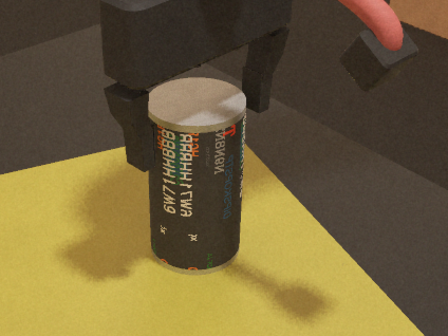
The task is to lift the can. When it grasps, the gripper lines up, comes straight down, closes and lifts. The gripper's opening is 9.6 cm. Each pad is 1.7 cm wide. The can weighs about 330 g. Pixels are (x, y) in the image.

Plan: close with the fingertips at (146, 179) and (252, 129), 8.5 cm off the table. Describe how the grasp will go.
It's held firmly, and lifts cleanly.
